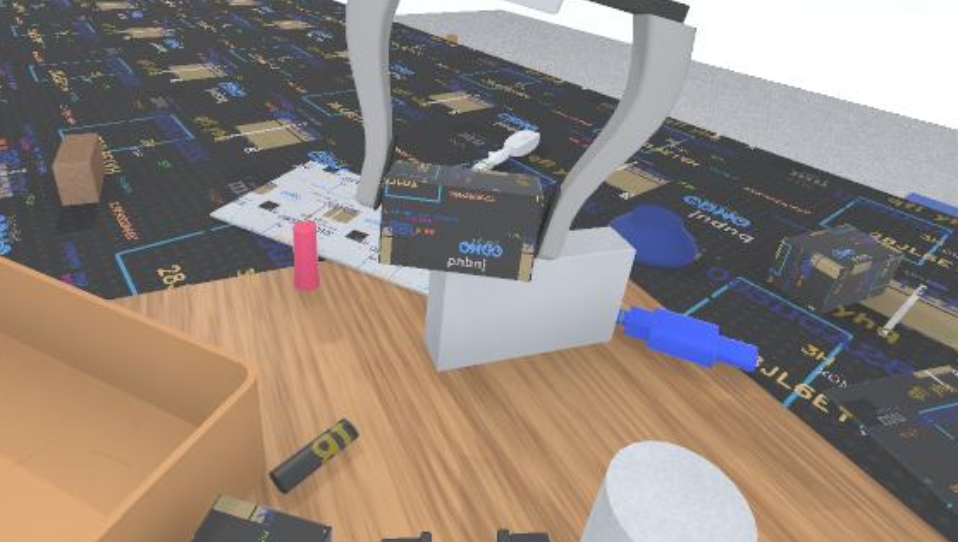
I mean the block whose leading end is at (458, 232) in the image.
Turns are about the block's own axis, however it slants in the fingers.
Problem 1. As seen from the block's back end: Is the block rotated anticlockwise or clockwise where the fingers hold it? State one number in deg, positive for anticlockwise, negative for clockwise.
-10

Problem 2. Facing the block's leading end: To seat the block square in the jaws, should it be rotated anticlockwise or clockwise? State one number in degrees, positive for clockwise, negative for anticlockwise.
10
